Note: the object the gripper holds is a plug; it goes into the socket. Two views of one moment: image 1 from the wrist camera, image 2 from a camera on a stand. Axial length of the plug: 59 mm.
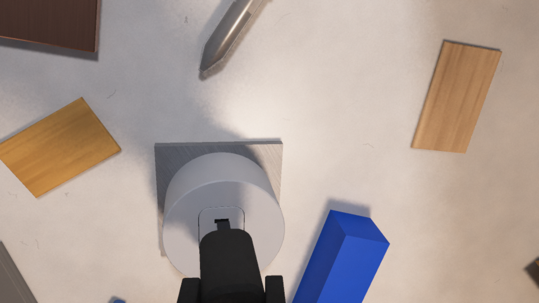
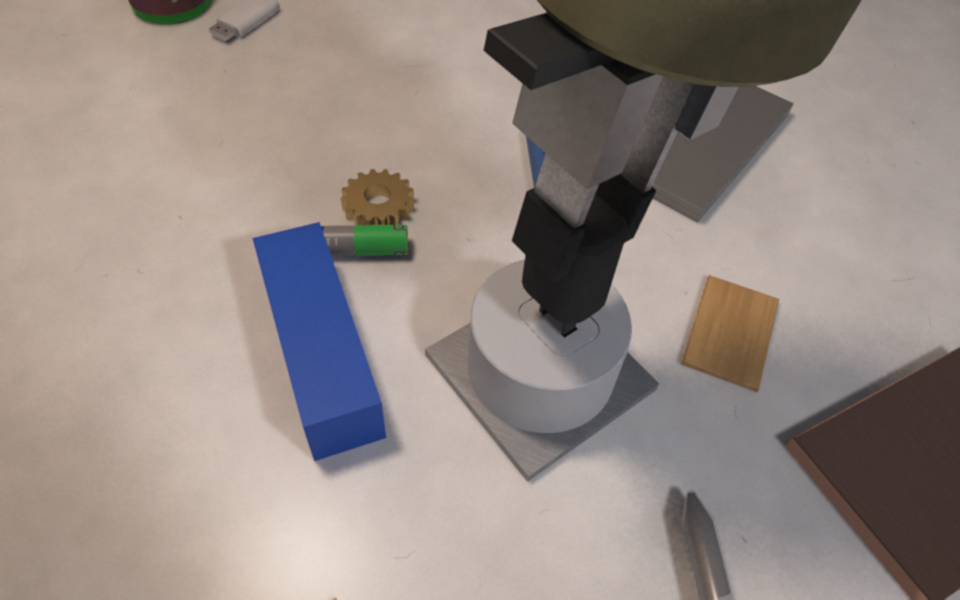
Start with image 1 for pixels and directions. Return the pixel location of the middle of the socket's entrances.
(221, 231)

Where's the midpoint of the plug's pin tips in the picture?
(223, 233)

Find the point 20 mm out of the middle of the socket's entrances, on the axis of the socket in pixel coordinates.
(224, 255)

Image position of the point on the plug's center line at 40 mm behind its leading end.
(230, 286)

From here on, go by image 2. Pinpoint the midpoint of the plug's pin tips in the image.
(557, 319)

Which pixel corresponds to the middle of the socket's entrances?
(558, 320)

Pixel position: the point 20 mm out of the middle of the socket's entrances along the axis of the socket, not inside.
(565, 289)

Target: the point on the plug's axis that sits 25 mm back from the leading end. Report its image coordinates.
(566, 279)

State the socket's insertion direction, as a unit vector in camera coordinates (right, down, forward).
[-0.04, 0.60, 0.80]

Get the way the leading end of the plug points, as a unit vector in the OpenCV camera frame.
[-0.04, 0.60, 0.80]

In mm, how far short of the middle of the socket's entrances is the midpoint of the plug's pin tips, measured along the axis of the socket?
1.1 mm

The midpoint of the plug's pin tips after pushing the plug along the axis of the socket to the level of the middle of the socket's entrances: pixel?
(556, 321)

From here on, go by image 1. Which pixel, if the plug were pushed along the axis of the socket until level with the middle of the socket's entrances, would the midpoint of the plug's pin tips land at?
(223, 232)

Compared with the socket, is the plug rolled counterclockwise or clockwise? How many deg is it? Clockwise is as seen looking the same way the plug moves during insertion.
counterclockwise, 2.7°

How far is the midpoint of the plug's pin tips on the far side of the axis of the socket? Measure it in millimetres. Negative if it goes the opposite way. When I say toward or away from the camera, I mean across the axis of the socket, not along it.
0.3

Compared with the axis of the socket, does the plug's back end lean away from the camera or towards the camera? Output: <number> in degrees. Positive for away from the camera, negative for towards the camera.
0.0
